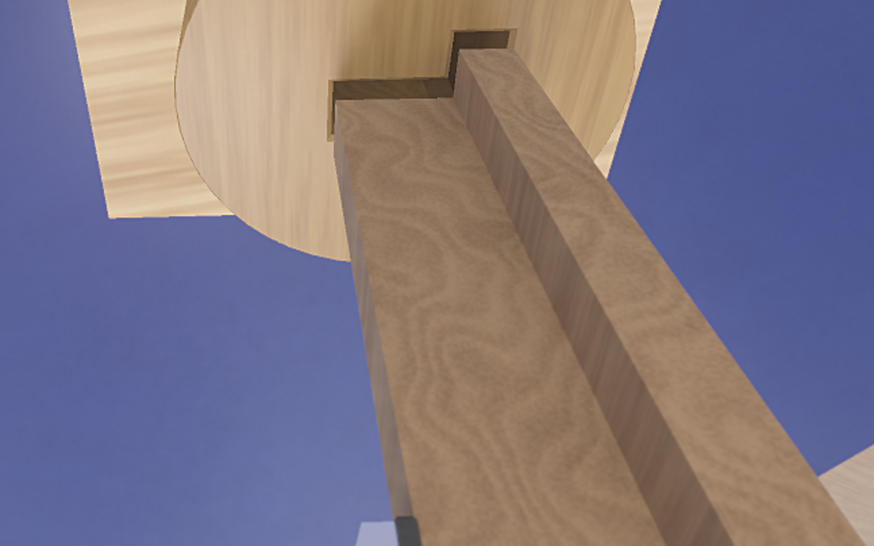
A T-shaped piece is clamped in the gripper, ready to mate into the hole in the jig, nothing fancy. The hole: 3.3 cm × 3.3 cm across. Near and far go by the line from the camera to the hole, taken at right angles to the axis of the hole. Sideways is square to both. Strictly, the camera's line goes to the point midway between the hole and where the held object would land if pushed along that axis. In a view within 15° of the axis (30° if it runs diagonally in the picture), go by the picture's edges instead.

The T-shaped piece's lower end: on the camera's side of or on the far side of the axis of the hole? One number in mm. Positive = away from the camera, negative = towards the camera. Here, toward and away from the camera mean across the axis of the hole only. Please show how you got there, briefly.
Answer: Leading end at x=417, y=126, hole at x=415, y=109
Gap along the axis ≈ 4.6 mm
Pushed straight in, it lands at x=413, y=113
Its miss has a component of 3.8 px away from the camera
Scale that way ≈ 4.09 px/mm
Offset = 3.8 / 4.09 = 0.9 mm
Answer: +0.9
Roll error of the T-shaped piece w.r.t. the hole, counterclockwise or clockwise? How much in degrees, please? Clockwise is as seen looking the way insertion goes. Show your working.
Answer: Across its leading end, its midline runs from x=334, y=128 to x=501, y=125
Matched to the hole, that would run from x=334, y=128 to x=501, y=124
So it's rolled about 0°
Answer: 0°
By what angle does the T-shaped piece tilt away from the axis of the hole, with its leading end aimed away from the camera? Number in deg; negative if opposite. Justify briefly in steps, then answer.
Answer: Leading end at x=417, y=126
50 mm back along its center line: x=483, y=306
If it were straight, that would be at x=479, y=327
The difference has a component of 18.2 px towards the camera
At about 4.71 px/mm, that's 18.2 / 4.71 = 3.9 mm
Its rear end leans asin(3.9 / 50) = 4° that way, so its leading end points away from the camera
Answer: +4
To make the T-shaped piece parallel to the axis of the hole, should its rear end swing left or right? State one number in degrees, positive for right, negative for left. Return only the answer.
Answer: -2
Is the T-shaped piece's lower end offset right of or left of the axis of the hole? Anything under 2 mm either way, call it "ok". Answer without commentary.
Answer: ok
